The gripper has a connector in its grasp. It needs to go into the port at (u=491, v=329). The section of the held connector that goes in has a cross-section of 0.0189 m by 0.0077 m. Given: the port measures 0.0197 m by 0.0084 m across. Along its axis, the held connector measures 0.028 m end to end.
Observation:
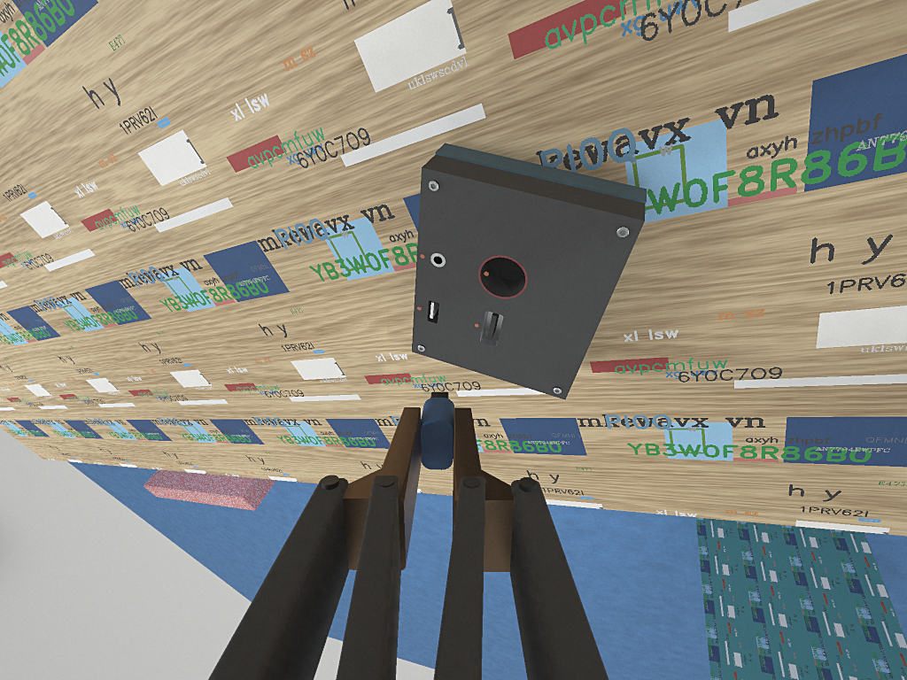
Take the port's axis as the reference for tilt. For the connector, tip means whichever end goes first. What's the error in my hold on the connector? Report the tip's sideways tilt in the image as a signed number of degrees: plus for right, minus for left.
-9°
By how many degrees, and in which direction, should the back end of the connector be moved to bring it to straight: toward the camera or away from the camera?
28°, away from the camera
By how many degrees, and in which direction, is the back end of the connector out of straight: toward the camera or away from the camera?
28°, toward the camera
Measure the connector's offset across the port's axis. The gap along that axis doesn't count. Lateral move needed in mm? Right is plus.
7 mm
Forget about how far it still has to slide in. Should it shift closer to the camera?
Yes
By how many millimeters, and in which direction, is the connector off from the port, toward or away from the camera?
22 mm away from the camera
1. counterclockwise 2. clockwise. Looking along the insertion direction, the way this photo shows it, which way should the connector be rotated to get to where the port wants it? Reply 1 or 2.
2
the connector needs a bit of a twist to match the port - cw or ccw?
cw
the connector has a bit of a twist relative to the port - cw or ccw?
ccw
